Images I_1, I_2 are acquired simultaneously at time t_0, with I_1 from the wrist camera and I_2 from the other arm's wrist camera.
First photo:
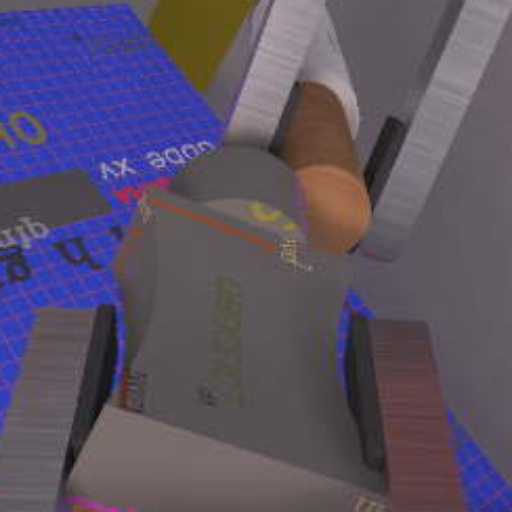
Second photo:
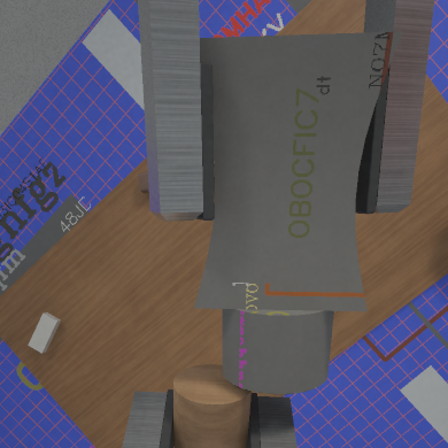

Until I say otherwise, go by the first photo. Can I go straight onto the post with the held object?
Not yet. Swing the held object's back end 7 degrees toward the camera, pivoting on its leading end. Move the held object 15.6 mm right and 3.1 mm away from the camera. Then push it straight on.
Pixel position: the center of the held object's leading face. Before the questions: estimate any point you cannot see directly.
[235, 208]
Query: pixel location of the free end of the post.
[318, 213]
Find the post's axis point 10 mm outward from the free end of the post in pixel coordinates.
[322, 237]
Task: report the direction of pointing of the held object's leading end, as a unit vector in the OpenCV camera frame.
[0.03, -0.58, 0.81]
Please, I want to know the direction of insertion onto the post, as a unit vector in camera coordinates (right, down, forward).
[0.03, -0.48, 0.88]
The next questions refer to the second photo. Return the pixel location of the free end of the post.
[212, 383]
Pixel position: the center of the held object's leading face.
[274, 372]
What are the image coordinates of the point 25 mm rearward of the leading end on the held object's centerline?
[279, 273]
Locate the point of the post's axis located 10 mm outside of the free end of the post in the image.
[214, 347]
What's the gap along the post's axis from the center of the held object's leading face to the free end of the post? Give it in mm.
1.7 mm
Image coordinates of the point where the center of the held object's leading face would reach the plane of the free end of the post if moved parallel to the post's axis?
[273, 377]
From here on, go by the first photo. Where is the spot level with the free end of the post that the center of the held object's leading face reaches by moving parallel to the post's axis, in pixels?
[235, 204]
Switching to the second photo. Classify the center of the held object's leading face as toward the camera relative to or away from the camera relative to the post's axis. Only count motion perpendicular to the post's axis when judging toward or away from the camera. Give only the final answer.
Away
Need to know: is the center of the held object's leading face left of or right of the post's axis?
Right
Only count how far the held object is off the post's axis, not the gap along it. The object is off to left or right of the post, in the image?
Right
